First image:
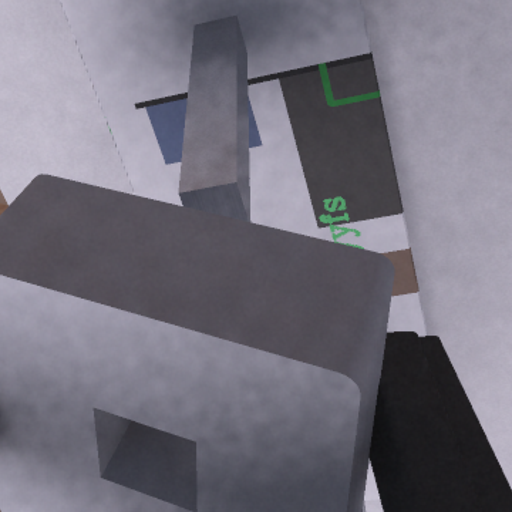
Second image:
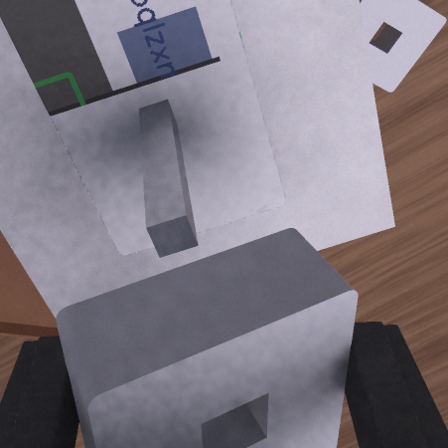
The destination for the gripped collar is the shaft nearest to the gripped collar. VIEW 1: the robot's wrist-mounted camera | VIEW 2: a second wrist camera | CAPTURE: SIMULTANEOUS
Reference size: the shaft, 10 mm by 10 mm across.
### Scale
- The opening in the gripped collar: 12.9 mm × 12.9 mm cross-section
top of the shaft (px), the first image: (214, 210)
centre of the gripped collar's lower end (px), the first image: (202, 347)
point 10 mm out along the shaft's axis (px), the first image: (213, 250)
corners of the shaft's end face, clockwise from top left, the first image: (178, 193), (236, 182), (250, 227), (194, 238)
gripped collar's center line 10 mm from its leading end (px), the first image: (174, 403)
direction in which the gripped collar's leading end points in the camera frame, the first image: [0.39, -0.47, 0.79]
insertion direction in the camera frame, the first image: [0.07, -0.51, 0.86]
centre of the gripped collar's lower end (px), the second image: (190, 353)
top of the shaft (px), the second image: (172, 236)
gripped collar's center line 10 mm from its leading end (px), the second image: (213, 392)
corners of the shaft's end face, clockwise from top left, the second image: (146, 227), (186, 215), (198, 245), (159, 257)
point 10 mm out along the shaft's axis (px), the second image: (175, 264)
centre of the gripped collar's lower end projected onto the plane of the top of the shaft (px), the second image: (177, 245)
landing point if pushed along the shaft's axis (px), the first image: (209, 196)

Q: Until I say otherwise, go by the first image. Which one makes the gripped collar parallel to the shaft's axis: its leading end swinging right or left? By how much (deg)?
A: 18.8 deg left

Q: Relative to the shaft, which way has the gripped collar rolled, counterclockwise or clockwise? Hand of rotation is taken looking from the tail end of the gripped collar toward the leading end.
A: clockwise

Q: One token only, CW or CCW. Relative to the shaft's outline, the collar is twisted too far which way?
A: CW

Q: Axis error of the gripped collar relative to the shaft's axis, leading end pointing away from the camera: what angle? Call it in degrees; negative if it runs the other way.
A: 0.0

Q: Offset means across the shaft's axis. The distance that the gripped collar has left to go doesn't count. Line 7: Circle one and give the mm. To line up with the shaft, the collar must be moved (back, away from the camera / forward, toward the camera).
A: Back, away from the camera, 2.9 mm

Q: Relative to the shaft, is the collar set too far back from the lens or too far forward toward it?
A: Too far forward toward the lens, 2.9 mm.
